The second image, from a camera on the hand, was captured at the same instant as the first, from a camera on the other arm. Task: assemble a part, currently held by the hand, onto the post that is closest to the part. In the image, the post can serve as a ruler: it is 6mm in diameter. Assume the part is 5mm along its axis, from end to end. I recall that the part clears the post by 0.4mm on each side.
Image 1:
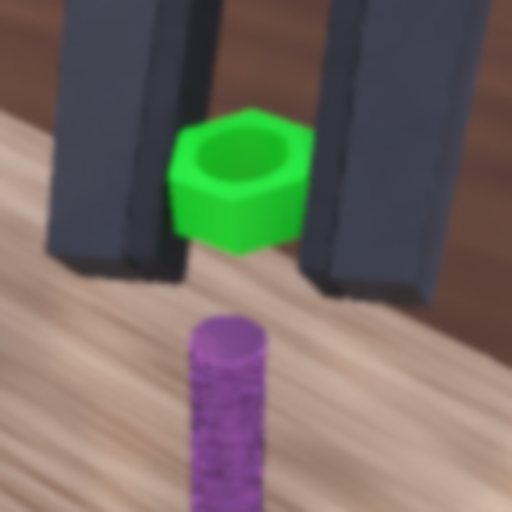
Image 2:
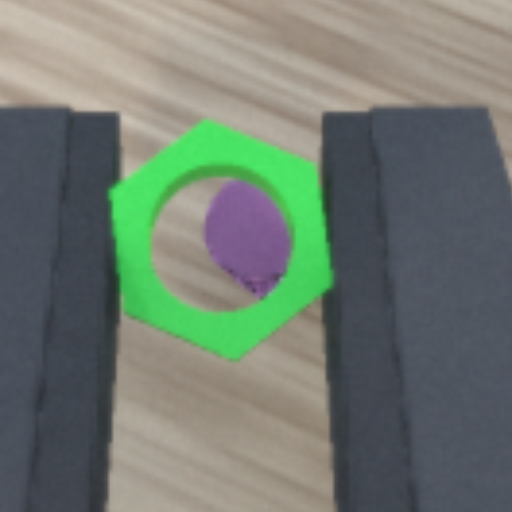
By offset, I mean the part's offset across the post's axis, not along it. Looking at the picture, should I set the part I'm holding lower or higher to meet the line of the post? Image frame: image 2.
higher

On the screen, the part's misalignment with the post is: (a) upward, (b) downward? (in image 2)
(b) downward

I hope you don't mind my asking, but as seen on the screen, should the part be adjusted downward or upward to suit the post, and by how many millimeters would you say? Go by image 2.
Upward, 2.1 mm

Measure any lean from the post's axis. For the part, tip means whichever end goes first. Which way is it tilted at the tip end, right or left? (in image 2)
left

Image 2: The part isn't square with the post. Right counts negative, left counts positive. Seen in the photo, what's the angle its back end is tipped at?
-6.0°

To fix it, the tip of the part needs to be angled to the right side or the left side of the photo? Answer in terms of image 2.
It needs to be angled to the right side.

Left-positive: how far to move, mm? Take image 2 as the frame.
-0.9 mm

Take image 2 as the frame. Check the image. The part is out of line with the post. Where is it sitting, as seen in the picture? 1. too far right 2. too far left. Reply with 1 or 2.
2
